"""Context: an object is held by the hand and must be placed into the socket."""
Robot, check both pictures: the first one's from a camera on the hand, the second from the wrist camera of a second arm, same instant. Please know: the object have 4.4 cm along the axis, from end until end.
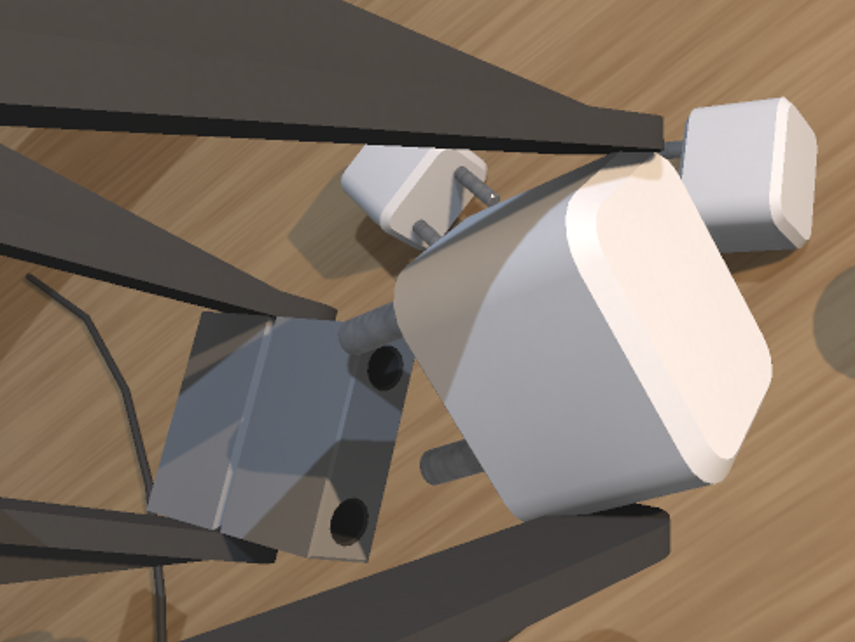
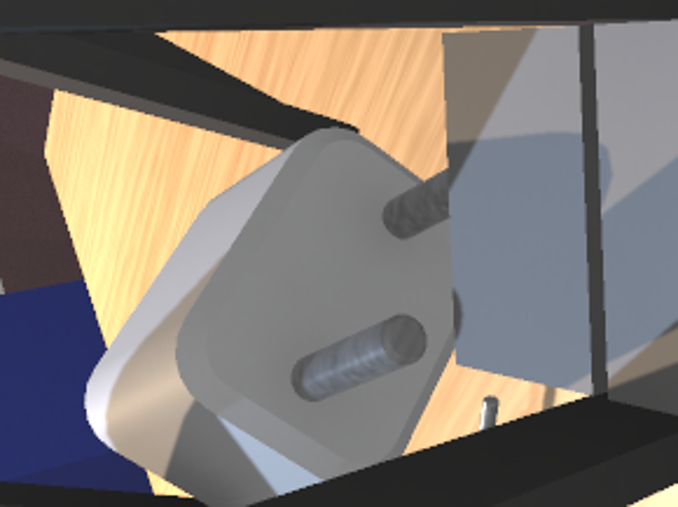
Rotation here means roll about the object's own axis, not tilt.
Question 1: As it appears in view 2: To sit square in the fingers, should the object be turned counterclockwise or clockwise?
Counterclockwise
